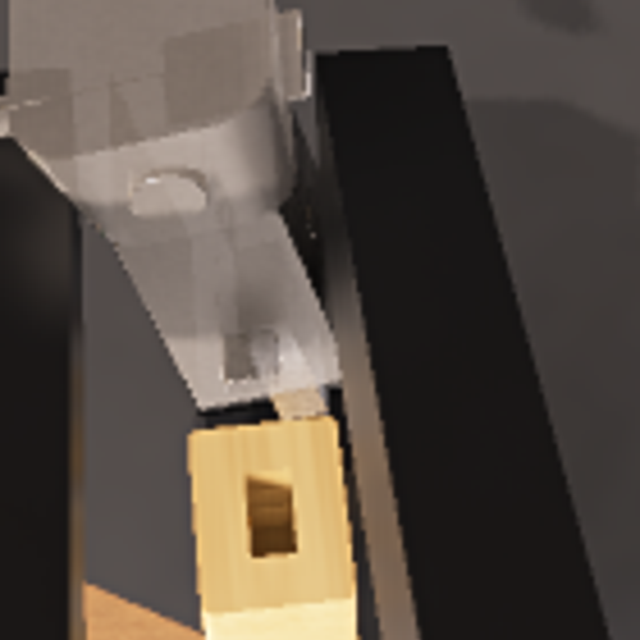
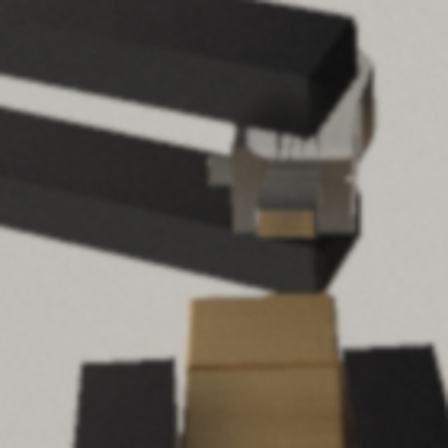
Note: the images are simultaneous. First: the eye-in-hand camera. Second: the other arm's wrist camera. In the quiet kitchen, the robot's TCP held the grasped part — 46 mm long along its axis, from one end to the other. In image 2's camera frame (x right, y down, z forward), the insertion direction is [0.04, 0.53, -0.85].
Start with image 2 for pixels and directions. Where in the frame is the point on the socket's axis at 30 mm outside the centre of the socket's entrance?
x=264, y=194

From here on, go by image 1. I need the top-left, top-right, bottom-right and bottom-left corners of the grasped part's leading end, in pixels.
x=277, y=344, x=321, y=335, x=328, y=414, x=283, y=423

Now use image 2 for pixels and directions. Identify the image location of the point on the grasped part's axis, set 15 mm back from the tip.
x=294, y=179

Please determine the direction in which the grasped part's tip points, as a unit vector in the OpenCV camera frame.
[-0.04, 0.35, -0.94]

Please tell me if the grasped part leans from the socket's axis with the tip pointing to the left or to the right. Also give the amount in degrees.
left, 5°

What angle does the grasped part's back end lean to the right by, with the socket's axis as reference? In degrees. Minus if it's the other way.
+5

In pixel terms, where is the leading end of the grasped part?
x=286, y=224

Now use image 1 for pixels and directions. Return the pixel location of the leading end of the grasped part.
x=302, y=378

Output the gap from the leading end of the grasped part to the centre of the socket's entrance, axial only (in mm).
18 mm

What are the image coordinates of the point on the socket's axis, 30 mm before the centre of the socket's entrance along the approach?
x=254, y=340

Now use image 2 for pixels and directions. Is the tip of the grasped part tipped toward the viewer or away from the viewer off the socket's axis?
toward

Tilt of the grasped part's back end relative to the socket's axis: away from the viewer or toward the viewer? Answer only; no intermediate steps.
away

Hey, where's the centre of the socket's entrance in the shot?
x=264, y=340

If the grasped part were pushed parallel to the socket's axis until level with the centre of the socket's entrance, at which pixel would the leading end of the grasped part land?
x=287, y=314

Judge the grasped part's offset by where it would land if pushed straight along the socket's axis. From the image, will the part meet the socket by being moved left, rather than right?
Yes

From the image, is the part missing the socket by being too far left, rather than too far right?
No

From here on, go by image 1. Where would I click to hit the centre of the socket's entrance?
x=270, y=513

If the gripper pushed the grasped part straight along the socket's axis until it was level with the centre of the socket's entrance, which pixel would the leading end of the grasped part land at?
x=309, y=478

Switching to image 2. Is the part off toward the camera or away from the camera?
toward the camera

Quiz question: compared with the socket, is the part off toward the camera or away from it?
Toward it
